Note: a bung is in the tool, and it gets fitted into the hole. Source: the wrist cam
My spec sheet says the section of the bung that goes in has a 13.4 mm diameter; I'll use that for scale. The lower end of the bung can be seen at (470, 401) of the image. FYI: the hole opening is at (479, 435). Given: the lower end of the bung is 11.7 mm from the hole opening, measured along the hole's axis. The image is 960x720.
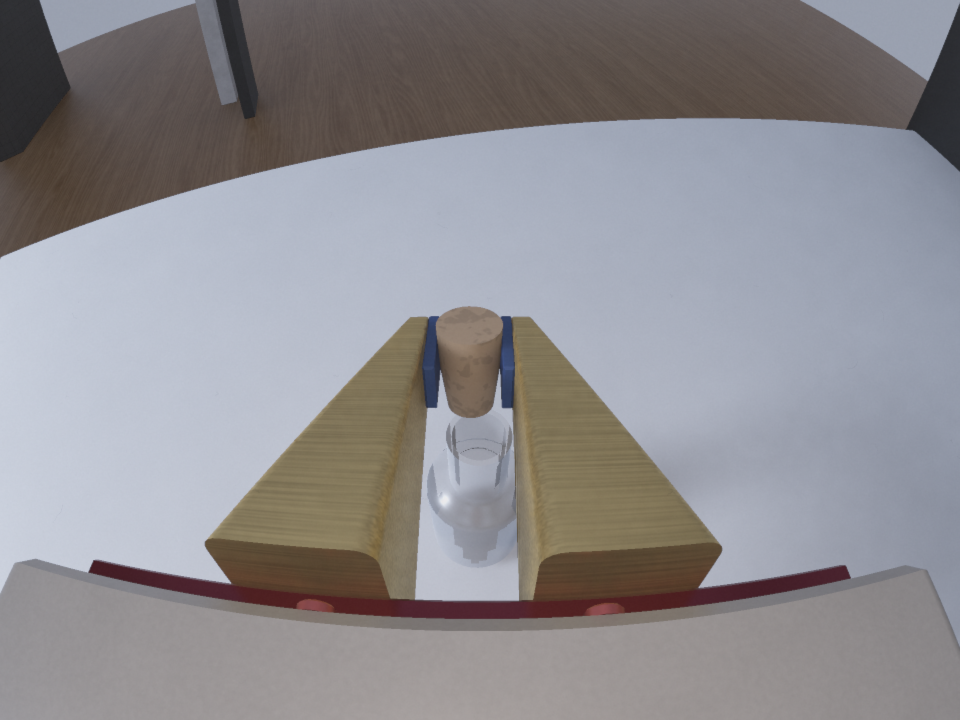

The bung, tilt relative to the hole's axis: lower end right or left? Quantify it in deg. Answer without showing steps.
1.1 deg right
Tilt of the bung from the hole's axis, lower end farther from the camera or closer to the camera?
closer
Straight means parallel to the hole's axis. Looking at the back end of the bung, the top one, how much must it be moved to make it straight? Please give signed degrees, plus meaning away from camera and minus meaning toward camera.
-14.9°
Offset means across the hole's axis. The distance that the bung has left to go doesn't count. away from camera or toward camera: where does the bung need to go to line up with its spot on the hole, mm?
toward camera, 2.8 mm
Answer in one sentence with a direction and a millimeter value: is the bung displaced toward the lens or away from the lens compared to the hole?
It is displaced 2.8 mm away from the lens.
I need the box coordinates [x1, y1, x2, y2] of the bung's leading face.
[447, 386, 493, 418]
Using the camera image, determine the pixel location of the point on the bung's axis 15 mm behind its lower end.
(469, 352)
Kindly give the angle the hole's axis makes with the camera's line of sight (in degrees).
28.2
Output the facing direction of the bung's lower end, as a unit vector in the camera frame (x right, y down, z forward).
[0.00, 0.78, 0.63]
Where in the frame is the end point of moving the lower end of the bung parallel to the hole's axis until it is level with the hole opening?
(470, 425)
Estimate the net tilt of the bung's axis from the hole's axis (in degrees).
14.9
